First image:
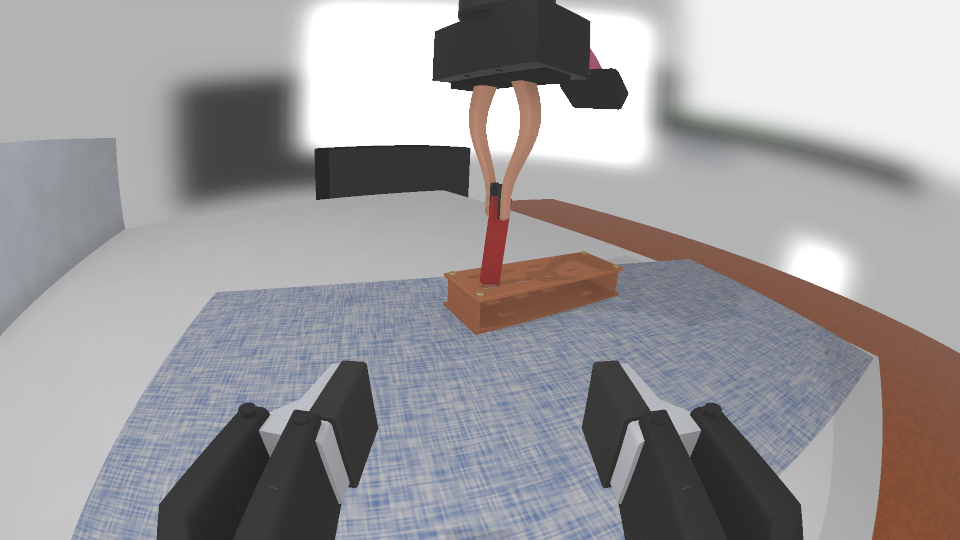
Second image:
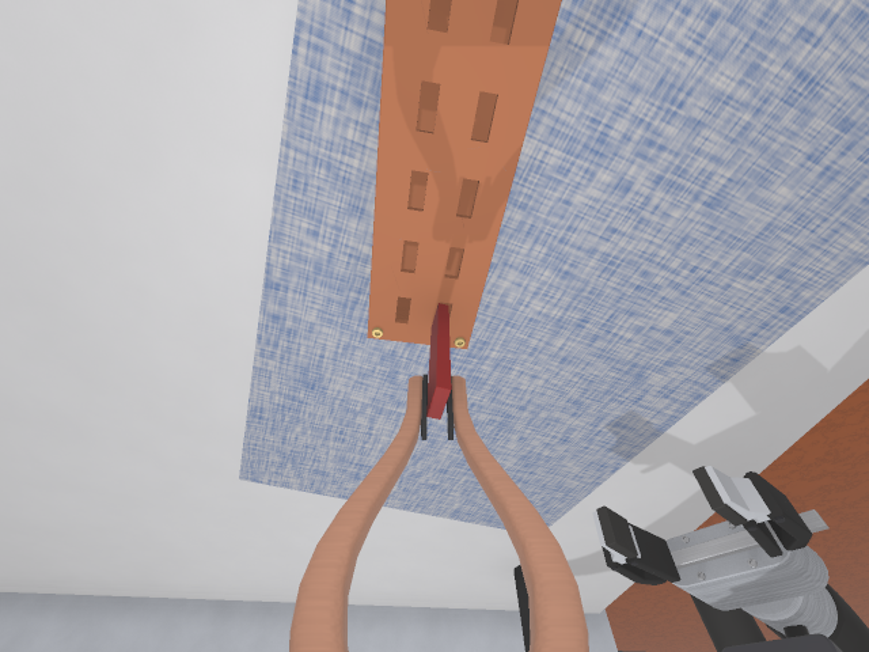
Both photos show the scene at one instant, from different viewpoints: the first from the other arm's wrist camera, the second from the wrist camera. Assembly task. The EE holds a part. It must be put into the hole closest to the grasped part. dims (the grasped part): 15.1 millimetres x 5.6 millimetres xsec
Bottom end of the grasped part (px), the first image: [489, 282]
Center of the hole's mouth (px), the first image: [490, 285]
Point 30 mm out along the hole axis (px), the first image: [492, 249]
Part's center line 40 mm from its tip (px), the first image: [496, 233]
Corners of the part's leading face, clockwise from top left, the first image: [479, 281], [496, 281], [499, 283], [482, 283]
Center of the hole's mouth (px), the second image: [443, 315]
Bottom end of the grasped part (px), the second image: [439, 316]
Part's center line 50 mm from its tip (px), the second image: [438, 374]
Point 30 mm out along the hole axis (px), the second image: [444, 353]
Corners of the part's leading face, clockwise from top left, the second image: [438, 302], [448, 305], [441, 329], [431, 327]
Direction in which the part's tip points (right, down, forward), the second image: [0.02, -0.49, 0.87]
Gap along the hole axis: 2 mm
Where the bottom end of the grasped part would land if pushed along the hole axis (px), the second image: [439, 314]
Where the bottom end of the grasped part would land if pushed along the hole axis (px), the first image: [489, 284]
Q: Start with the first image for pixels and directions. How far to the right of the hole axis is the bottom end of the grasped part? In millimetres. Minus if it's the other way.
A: -1
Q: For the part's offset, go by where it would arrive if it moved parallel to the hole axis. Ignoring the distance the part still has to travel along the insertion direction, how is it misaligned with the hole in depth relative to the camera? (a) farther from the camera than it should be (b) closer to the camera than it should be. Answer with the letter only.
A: a
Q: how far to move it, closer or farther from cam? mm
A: closer, 2 mm
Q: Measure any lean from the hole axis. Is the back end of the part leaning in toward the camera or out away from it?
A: away
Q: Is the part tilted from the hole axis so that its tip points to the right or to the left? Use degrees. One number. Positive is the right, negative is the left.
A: -5
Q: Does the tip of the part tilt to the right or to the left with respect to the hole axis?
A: Left
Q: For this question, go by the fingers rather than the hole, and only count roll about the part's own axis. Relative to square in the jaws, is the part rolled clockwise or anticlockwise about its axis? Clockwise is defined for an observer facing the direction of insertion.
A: Clockwise
